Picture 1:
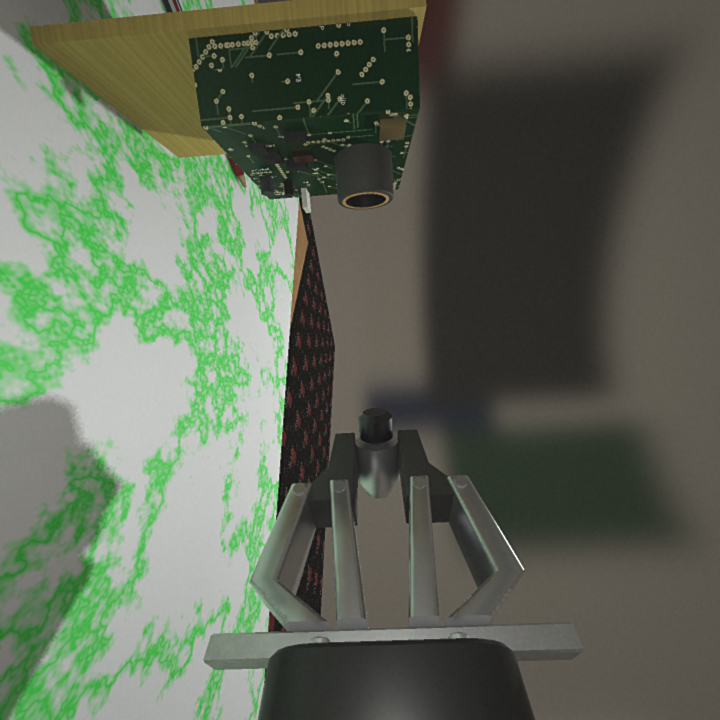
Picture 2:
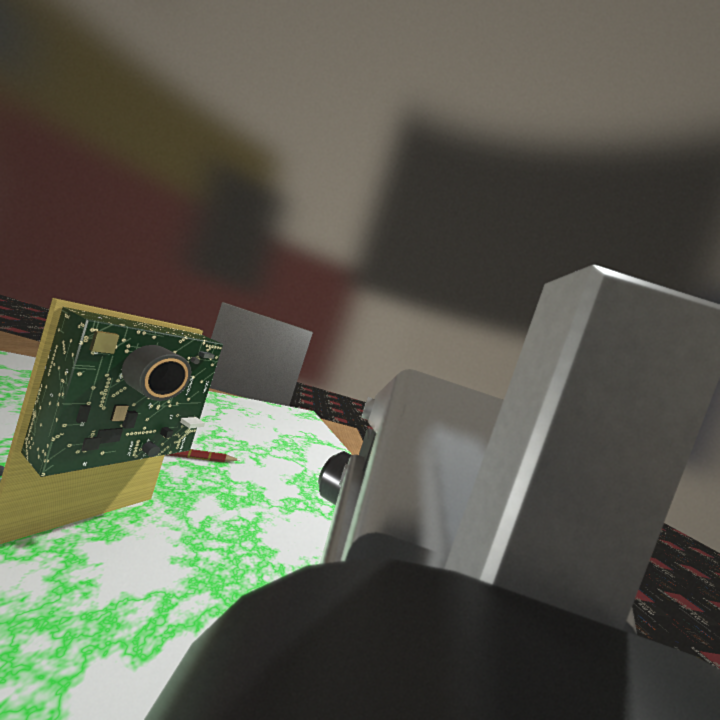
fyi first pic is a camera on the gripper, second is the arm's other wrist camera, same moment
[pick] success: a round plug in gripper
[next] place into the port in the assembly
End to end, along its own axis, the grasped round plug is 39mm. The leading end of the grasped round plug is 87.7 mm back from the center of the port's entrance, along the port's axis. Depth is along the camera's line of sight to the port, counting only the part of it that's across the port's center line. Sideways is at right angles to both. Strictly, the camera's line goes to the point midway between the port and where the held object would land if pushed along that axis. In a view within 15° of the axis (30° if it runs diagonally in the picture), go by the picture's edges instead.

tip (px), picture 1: [374, 411]
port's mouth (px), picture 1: [365, 201]
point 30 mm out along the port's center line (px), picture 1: [370, 280]
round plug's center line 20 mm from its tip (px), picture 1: [377, 452]
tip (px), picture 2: [328, 470]
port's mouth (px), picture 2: [167, 378]
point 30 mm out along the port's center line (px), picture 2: [210, 402]
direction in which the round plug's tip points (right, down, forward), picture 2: [-0.85, -0.30, 0.44]
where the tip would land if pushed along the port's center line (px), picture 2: [173, 381]
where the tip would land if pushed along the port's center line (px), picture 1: [362, 204]
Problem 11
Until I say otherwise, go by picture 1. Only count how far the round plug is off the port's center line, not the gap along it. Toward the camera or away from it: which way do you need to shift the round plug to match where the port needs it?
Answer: Toward
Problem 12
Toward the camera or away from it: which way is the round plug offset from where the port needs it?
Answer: Away
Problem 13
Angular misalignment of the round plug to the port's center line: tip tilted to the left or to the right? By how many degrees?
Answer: 0°
